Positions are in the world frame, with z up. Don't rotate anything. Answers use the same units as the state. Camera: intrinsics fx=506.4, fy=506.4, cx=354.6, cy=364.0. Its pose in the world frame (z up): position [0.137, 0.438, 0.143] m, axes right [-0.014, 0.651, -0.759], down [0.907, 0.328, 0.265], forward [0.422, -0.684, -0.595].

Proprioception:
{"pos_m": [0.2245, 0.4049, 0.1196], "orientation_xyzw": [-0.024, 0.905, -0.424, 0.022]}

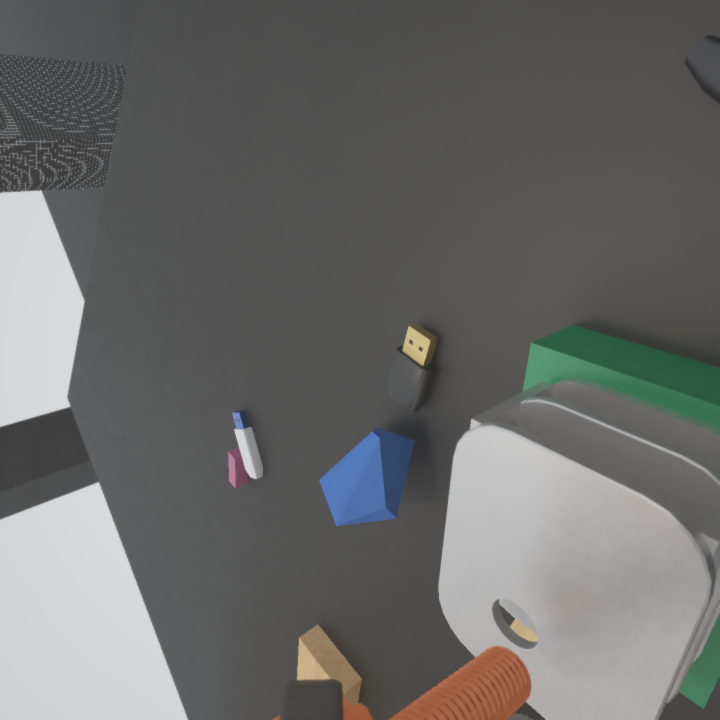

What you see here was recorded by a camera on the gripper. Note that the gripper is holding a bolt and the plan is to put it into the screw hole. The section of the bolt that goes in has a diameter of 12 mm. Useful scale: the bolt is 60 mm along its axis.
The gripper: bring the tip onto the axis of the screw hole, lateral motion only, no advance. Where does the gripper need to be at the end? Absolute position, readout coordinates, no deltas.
[0.2249, 0.3988, 0.1196]
